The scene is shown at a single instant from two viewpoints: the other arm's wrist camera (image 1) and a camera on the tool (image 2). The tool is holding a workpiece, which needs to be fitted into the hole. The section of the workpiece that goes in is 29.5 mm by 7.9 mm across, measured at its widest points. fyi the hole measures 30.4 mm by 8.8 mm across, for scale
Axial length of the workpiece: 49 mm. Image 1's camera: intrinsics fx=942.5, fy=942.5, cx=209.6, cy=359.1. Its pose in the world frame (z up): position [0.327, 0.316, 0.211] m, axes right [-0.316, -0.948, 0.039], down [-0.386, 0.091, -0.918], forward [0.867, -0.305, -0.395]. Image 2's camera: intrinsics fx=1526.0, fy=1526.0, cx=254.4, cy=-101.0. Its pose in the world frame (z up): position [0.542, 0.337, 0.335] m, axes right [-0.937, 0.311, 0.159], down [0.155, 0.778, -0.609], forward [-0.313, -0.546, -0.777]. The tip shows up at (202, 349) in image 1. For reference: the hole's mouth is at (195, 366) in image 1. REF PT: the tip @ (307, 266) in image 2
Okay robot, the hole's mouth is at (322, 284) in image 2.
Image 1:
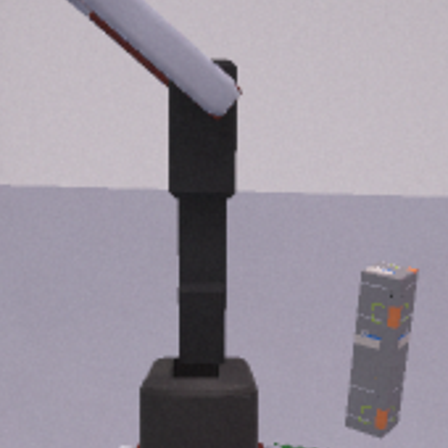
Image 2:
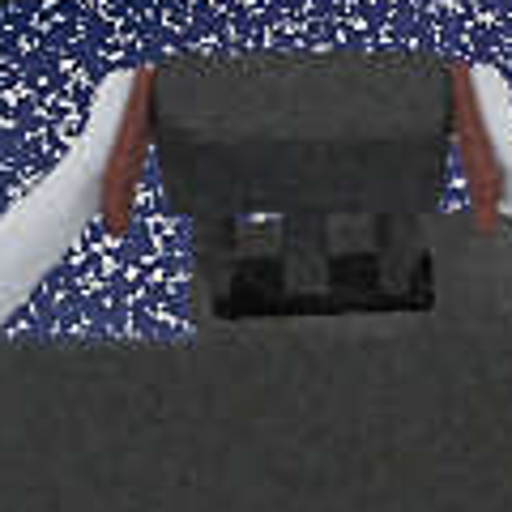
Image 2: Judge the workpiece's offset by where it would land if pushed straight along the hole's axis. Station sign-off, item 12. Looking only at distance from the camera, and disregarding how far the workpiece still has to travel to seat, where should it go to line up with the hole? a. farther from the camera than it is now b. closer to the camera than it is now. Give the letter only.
b

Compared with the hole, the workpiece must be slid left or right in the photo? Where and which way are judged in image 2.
Right

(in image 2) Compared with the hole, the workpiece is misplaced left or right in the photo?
Left

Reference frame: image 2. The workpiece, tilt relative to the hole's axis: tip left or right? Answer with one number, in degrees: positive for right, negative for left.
-5
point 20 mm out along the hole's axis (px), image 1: (195, 256)
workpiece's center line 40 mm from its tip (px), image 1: (203, 124)
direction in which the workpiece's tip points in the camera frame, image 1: [0.00, 0.98, 0.20]
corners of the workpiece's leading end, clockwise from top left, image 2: (210, 240), (403, 238), (406, 294), (209, 295)
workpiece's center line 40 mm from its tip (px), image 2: (302, 129)
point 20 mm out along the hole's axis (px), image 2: (306, 224)
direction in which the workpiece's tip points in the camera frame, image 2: [0.04, 0.59, 0.81]
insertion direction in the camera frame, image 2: [0.13, 0.58, 0.80]
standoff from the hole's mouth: 0.0031 m
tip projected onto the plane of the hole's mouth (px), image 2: (309, 275)
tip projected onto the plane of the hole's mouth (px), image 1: (202, 365)
